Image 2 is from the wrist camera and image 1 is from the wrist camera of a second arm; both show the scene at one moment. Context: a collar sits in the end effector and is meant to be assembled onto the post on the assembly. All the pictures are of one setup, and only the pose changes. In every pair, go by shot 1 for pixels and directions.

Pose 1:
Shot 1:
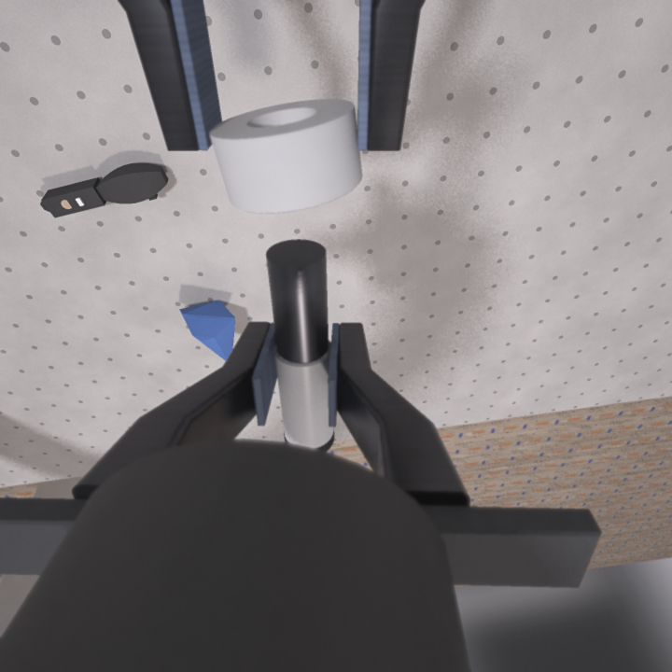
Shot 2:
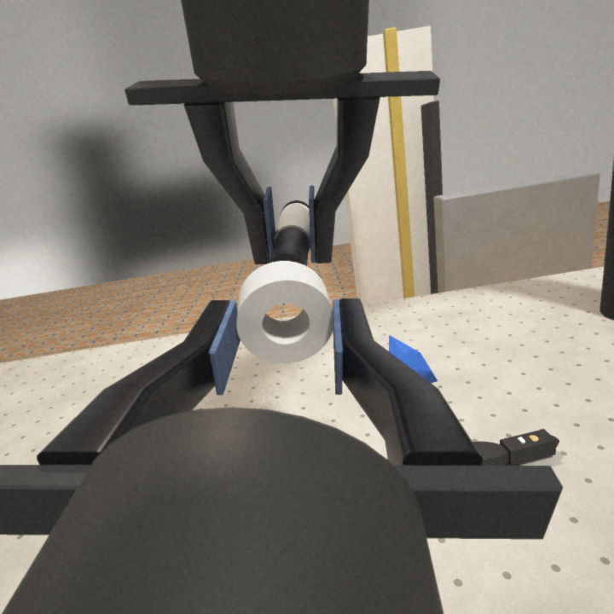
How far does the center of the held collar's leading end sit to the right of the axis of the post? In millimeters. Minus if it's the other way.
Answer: 1.2

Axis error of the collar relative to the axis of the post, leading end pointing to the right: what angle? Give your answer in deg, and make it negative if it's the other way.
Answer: 8

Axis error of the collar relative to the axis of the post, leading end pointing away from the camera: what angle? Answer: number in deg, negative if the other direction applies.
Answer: -1
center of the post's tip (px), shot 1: (296, 252)

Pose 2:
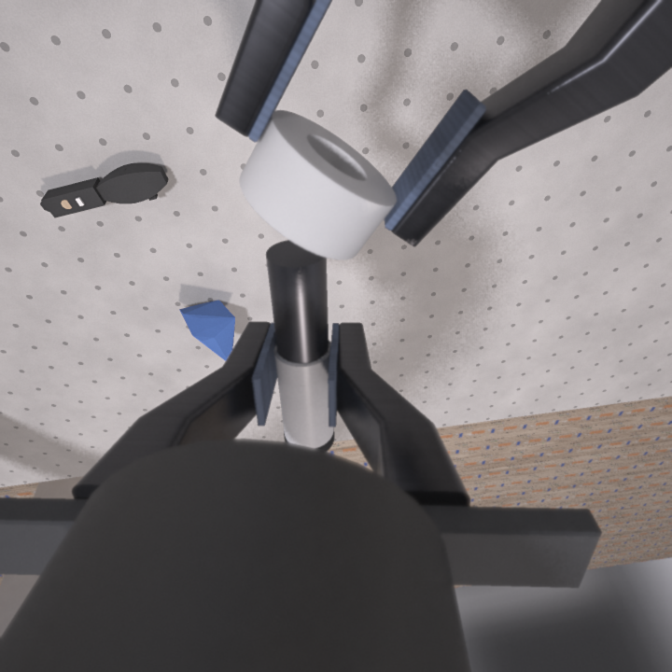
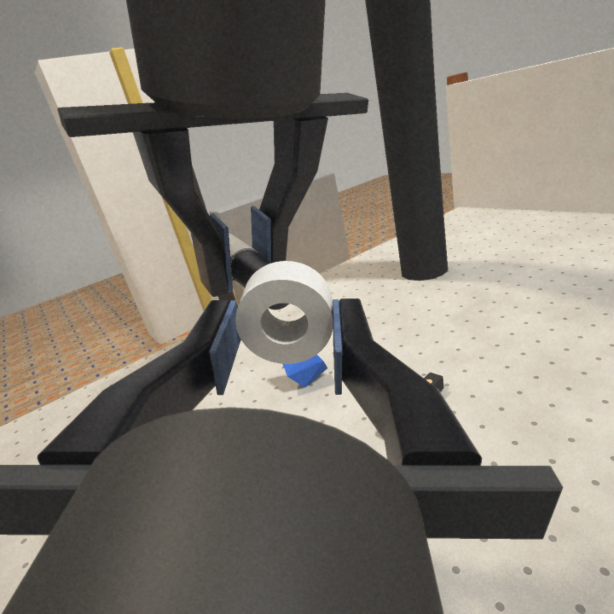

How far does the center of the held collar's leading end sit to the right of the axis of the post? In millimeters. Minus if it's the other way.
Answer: 2.2

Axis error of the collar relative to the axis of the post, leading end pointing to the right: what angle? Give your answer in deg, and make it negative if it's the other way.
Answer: -33

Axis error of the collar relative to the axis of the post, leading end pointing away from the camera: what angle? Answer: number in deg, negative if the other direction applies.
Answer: 5
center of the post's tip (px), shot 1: (296, 252)
